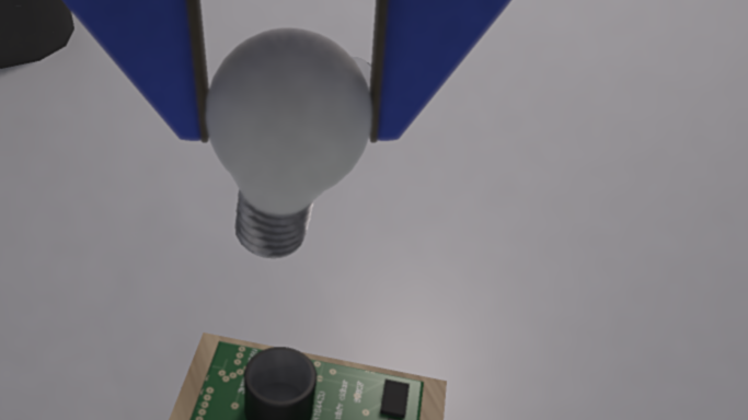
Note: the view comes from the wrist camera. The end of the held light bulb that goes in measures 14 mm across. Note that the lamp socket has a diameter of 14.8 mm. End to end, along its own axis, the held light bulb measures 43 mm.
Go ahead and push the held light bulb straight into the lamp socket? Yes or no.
No. Swing the held light bulb's top 5 degrees to the left and 9 degrees away from the viewer, pivoting on its leading end. Shift the held light bulb 3.3 mm to the right and 3.7 mm toward the viewer. Then push it straight in.
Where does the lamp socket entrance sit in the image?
(280,374)
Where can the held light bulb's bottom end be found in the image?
(270,231)
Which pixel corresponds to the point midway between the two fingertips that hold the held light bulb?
(289,132)
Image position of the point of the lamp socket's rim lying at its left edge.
(249,373)
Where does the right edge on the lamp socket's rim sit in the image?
(311,375)
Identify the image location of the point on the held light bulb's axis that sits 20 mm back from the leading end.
(281,160)
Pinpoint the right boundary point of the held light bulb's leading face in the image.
(304,234)
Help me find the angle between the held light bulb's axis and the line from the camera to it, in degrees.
38 degrees
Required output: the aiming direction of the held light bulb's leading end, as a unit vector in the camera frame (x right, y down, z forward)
[-0.14, 0.54, 0.83]
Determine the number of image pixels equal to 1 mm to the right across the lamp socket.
4.2
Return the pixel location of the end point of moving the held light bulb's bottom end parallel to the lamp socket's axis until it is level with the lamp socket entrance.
(267,361)
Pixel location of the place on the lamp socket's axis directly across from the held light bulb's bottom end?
(286,245)
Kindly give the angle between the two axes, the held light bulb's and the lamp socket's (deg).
10 degrees
